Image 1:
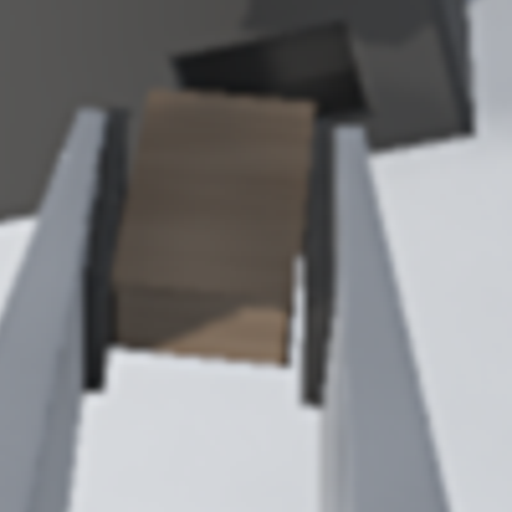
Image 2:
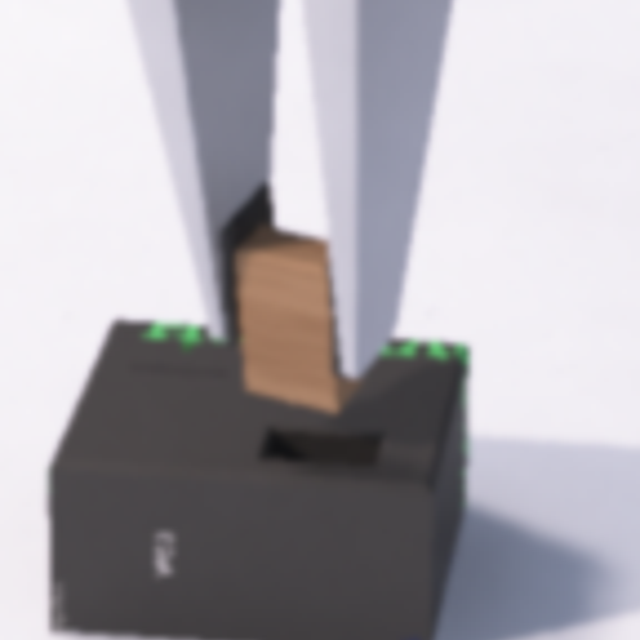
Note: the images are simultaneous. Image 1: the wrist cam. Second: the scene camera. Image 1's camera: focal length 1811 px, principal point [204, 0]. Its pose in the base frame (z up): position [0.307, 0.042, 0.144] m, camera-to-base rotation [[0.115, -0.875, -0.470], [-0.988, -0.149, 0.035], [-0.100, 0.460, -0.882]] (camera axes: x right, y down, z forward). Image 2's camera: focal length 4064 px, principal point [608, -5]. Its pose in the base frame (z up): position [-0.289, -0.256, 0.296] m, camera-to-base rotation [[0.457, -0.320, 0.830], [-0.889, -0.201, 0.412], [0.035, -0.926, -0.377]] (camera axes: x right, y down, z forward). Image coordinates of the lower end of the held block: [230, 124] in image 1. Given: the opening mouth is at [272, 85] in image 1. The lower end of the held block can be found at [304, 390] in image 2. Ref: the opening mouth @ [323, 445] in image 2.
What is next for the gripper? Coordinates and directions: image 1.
Tilt the held block's tail end 8.9° closer to the camera, pivoting on its tip. Turn it 18.7° counterclockwise, as seen from its tail end. Move the held block 3.7 mm right. Then guide it straight in.
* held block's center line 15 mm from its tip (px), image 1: [215, 228]
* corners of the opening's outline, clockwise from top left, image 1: [174, 58], [345, 24], [370, 112], [202, 144]
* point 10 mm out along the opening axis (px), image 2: [323, 390]
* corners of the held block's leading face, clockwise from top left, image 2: [273, 368], [355, 388], [335, 412], [253, 392]
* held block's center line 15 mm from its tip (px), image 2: [298, 313]
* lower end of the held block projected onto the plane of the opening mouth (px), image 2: [304, 439]
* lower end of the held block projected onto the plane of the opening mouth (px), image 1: [237, 79]
